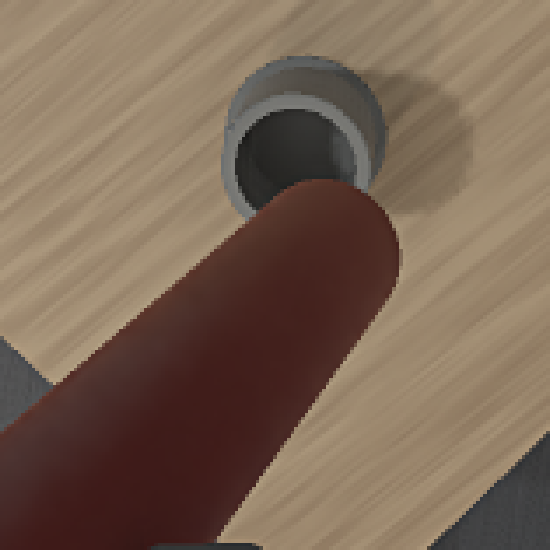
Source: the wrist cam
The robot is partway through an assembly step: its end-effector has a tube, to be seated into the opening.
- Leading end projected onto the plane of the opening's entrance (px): [348, 145]
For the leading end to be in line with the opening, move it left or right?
Left
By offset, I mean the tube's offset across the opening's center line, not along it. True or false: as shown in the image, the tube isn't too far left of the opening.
True
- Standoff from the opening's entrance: 58.3 mm
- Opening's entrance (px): [295, 168]
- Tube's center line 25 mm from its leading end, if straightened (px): [314, 316]
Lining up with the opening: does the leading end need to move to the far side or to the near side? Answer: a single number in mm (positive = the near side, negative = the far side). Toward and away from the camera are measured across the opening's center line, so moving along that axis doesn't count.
-6.5
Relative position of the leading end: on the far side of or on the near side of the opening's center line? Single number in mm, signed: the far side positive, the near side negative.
-6.5
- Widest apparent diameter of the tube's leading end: 153 px
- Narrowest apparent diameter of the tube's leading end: 140 px
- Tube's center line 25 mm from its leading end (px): [281, 303]
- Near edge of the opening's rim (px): [309, 110]
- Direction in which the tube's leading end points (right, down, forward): [0.31, -0.03, 0.95]
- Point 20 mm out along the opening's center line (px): [285, 201]
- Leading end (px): [327, 252]
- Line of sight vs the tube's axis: 21 deg
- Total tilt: 11 deg
